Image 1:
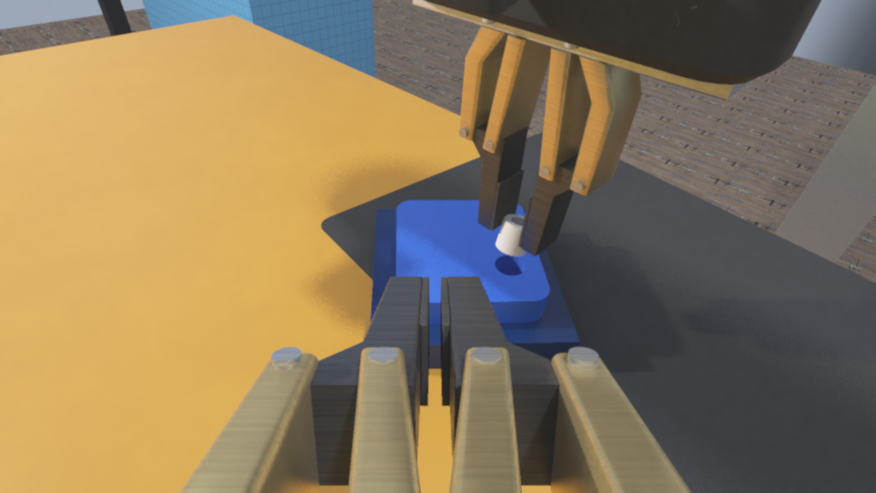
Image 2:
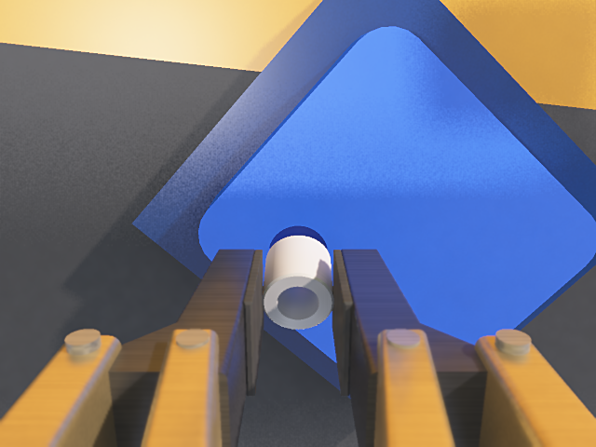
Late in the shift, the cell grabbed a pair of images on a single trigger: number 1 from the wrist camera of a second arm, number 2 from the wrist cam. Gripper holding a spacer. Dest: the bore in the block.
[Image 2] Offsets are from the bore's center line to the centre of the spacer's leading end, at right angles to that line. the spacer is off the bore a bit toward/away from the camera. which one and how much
toward, 2.8 mm

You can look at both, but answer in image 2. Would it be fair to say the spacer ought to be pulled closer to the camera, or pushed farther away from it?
pushed

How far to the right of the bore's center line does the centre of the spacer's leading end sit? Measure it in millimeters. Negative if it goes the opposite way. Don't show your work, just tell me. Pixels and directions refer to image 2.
0.0

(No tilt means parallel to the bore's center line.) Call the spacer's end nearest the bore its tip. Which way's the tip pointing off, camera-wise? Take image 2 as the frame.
Toward the camera.

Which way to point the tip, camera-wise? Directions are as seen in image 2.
Away from the camera.

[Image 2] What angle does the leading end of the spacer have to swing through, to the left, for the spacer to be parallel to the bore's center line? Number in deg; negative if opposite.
0
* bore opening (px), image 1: [510, 265]
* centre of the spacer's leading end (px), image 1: [510, 247]
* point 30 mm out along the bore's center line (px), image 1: [519, 219]
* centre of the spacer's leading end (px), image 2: [298, 263]
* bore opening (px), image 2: [298, 254]
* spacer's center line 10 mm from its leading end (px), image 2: [298, 288]
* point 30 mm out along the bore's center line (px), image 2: [298, 303]
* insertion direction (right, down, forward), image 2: [0.00, -0.29, 0.96]
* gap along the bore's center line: 13.7 mm
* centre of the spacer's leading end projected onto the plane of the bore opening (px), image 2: [298, 244]
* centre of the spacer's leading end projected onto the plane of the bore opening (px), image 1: [506, 267]
